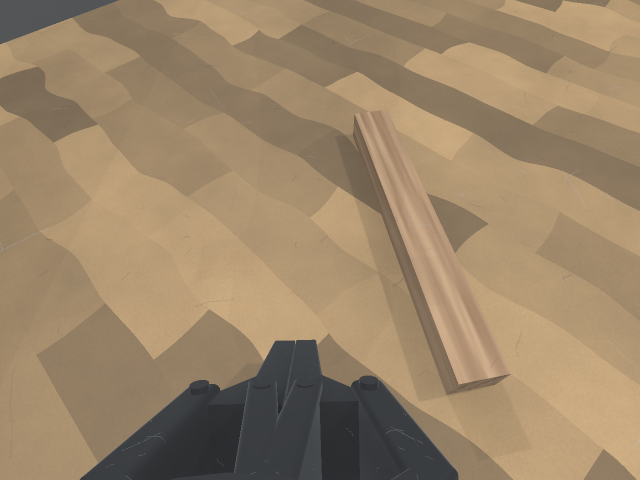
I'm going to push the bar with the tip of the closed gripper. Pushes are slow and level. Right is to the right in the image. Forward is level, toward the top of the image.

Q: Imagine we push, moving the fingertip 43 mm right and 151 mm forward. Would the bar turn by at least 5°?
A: Yes
